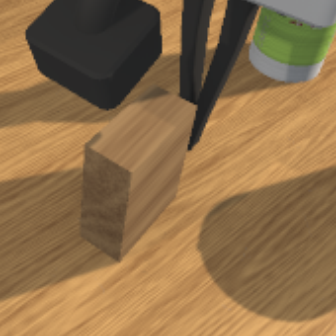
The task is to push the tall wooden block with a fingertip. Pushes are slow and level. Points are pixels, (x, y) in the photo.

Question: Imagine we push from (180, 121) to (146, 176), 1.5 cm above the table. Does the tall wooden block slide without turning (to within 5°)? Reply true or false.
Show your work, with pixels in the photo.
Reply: In the photo, it goes mostly down.
The center of mass is at (135, 173). Projected to the push's height, it's at (132, 198).
The push's line passes through the center of mass.
Pushing down, through the center of mass, slides it with almost no turn.
Answer: true
